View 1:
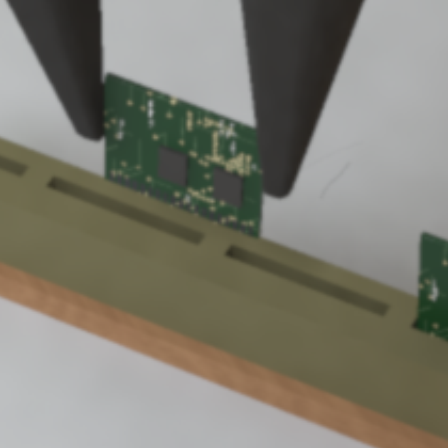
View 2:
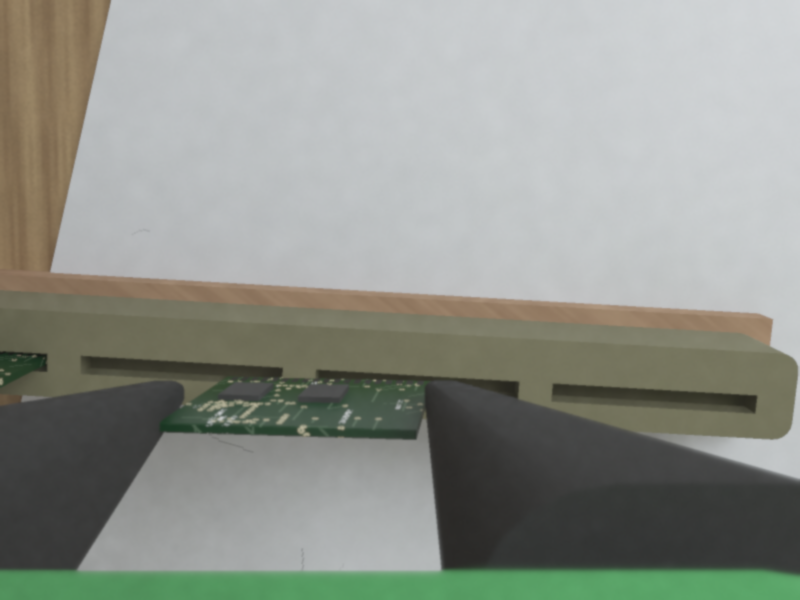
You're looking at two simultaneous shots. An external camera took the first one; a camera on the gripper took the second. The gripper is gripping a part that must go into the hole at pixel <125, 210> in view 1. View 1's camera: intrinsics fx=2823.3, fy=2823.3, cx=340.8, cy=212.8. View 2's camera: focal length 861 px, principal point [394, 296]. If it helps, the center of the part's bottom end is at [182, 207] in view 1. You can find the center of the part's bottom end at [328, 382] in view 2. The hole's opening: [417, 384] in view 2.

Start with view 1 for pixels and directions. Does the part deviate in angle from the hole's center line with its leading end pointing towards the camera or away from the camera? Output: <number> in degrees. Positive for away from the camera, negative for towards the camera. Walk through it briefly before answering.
Leading end at [182, 207]
30 mm back along its center line: [185, 123]
If it were straight, that would be at [177, 116]
The difference has a component of 6.7 px towards the camera
At about 3.11 px/mm, that's 6.7 / 3.11 = 2.2 mm
Its back end leans asin(2.2 / 30) = 4° that way, so its leading end points away from the camera
=> 4

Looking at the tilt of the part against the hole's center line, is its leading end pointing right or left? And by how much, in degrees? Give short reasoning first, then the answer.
Leading end at [182, 207]
30 mm back along its center line: [185, 123]
If it were straight, that would be at [177, 116]
The difference has a component of 7.2 px right
At about 4.42 px/mm, that's 7.2 / 4.42 = 1.6 mm
Its back end leans asin(1.6 / 30) = 3° that way, so its leading end points left
=> Left, 3 degrees

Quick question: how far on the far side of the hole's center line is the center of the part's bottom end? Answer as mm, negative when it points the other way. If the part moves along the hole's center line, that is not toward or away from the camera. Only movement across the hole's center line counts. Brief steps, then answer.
View 1: leading end at [182, 207], hole at [125, 210]
View 2: leading end at [328, 382], hole at [417, 384]
Let g be the gap along the axis, d the offset away from view 1's camera, and s the offset to the right in view 1
s ≈ 13.5 mm
In view 1 it looks -0.4 mm out along the axis: 0.69 g + 0.73 d - 0.01 s = -0.4
In view 2 it looks -0.9 mm out along the axis: 0.24 g + 0.86 d + 0.45 s = -0.9
Solving: g = 11.6 mm, d = -11.4 mm
=> -11.4

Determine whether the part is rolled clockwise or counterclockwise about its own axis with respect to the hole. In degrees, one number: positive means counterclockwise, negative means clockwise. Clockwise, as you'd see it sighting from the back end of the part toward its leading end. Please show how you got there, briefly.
Across its leading end, its midline runs from [106, 177] to [258, 237]
Matched to the hole, that would run from [109, 174] to [256, 240]
So it's rolled about 3° counterclockwise
=> 3
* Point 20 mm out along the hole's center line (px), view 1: [120, 151]
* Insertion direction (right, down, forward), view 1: [0.00, 0.69, 0.73]
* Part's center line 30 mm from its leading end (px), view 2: [294, 420]
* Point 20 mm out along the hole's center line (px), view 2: [417, 410]
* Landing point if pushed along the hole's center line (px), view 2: [333, 369]
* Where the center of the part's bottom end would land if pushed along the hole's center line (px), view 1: [184, 240]
